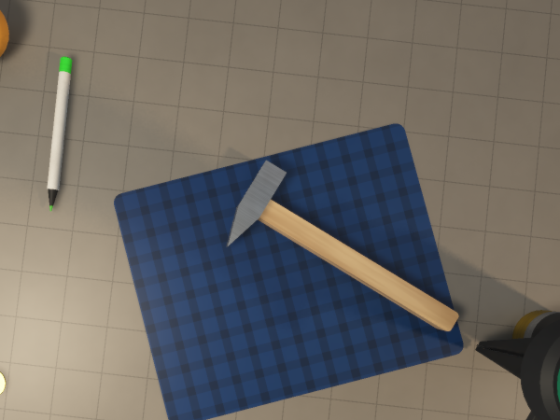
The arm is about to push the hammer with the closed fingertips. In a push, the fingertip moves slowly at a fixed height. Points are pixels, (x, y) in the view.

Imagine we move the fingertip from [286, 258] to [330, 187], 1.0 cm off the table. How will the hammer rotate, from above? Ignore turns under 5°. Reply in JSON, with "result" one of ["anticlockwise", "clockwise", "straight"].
{"result": "anticlockwise"}
